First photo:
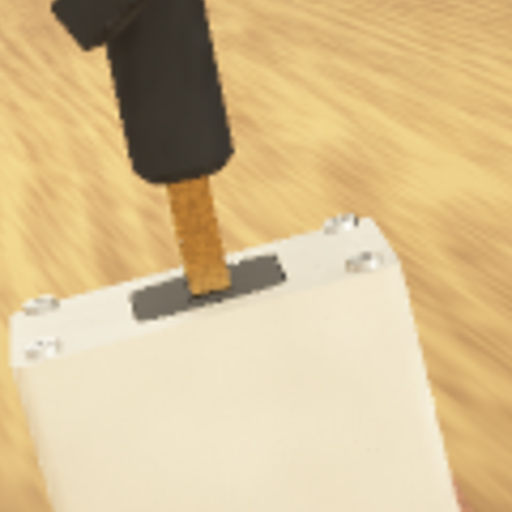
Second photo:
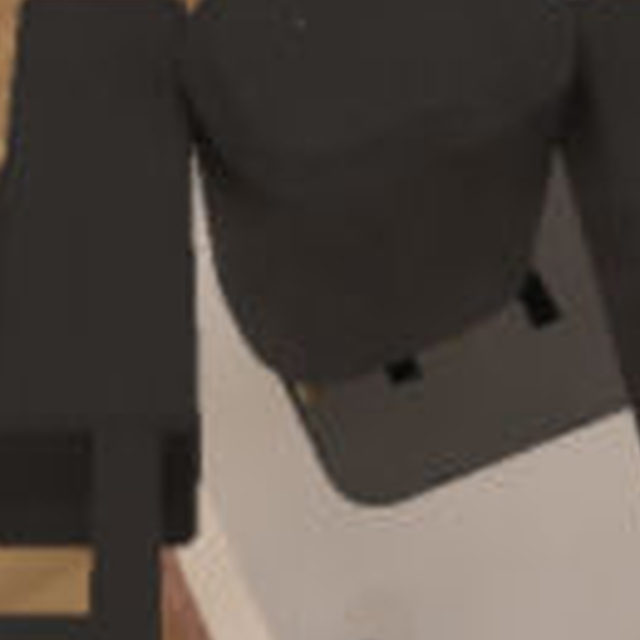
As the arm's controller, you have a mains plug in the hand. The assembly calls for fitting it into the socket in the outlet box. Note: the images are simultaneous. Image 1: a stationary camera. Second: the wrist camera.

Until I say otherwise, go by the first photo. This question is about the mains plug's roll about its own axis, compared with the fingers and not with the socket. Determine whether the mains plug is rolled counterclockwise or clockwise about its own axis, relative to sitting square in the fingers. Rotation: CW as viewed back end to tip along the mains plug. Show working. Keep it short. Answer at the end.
Across its tip, its midline runs from [188, 286] to [226, 278]
Square in the fingers, that would run from [189, 284] to [225, 280]
So it's rolled about 24° counterclockwise
Answer: counterclockwise
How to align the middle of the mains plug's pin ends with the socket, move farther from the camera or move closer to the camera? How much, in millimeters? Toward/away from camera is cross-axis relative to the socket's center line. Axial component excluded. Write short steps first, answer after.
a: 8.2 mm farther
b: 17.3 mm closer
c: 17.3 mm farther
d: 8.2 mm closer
The first photo: tip at [207, 282], socket at [206, 286]
The second photo: tip at [370, 342], socket at [458, 313]
Let g be the gap along the axis, d the offset away from the first photo's camera, and s the offset to the right in the first photo
s ≈ 0.3 mm
In the first photo it looks 0.7 mm out along the axis: 0.98 g + 0.18 d = 0.7
In the second photo it looks -6.4 mm across the axis (right is positive): 0.8 d + 0.6 s = -6.4
Solving: g = 2.2 mm, d = -8.2 mm
Answer: a
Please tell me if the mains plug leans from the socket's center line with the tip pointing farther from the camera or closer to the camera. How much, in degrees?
4° farther
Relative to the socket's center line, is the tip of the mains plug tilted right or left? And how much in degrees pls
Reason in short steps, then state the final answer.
Tip at [207, 282]
30 mm back along its center line: [168, 93]
If it were straight, that would be at [157, 93]
The difference has a component of 10.3 px right
At about 6.39 px/mm, that's 10.3 / 6.39 = 1.6 mm
Its back end leans asin(1.6 / 30) = 3° that way, so its tip points left
Answer: 3° left
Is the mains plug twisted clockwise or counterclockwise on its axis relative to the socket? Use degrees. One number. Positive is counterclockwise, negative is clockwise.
1
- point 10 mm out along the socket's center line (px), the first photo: [190, 226]
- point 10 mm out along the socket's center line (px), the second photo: [469, 263]
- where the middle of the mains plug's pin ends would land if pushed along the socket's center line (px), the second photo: [369, 352]
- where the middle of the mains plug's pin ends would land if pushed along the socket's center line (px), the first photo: [210, 295]
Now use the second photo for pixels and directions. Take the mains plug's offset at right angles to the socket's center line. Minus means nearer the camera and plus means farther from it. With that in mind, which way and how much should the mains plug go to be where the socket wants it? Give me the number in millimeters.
+4.8 mm
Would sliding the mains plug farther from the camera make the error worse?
No
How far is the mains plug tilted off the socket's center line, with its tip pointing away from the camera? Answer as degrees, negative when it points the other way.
5
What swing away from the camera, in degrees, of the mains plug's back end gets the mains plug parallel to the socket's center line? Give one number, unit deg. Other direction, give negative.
5
